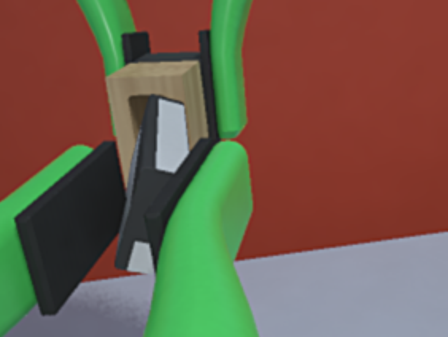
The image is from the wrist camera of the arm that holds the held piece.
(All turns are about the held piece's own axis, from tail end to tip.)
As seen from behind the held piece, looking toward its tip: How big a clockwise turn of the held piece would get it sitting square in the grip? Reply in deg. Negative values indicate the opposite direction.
-23
